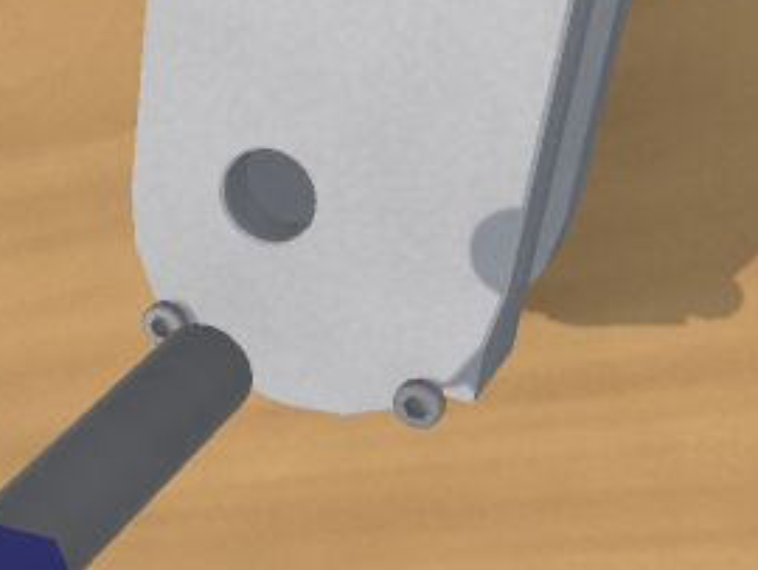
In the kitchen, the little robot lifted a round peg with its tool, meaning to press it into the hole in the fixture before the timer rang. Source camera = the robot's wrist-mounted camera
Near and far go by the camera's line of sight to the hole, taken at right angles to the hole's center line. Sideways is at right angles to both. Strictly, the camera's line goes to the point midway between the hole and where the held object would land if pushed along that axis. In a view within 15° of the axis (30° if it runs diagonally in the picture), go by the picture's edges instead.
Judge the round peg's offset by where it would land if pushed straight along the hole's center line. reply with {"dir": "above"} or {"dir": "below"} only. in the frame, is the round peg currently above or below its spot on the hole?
{"dir": "below"}

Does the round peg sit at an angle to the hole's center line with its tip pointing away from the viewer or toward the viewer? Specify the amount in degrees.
0°

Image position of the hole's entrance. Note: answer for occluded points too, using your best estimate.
[268, 197]

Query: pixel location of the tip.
[205, 369]

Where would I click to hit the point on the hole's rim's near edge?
[299, 166]

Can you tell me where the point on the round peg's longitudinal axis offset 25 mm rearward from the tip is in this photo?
[60, 512]

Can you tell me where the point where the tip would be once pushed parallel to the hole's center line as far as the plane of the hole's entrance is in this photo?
[311, 265]
